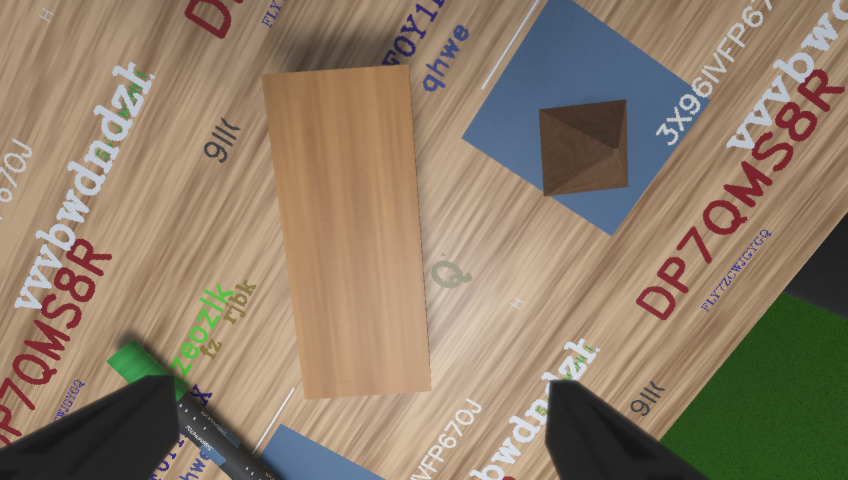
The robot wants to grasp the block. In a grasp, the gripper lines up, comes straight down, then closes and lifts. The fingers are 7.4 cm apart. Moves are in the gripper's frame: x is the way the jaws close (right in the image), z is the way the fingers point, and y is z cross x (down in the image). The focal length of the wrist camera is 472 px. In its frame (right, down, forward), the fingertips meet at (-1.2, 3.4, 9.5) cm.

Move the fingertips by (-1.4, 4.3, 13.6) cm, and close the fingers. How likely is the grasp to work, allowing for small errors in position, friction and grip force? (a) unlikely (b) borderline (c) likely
c

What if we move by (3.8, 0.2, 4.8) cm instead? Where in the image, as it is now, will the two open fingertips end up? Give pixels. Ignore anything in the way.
(383, 325) and (628, 328)

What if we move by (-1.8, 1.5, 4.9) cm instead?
(201, 363) and (442, 366)
